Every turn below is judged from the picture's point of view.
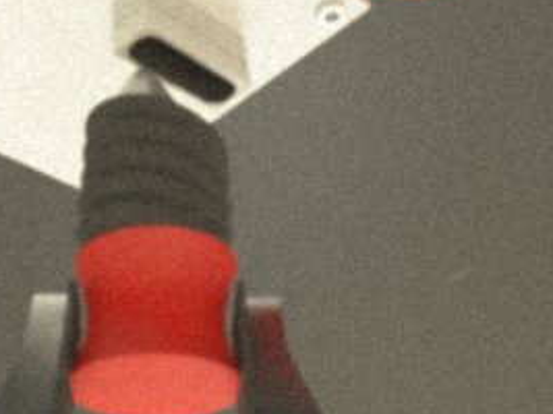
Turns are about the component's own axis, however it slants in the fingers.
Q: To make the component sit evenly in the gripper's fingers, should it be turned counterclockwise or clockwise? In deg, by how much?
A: Clockwise, 29°

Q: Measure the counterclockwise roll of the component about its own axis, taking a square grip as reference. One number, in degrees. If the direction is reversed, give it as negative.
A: 29
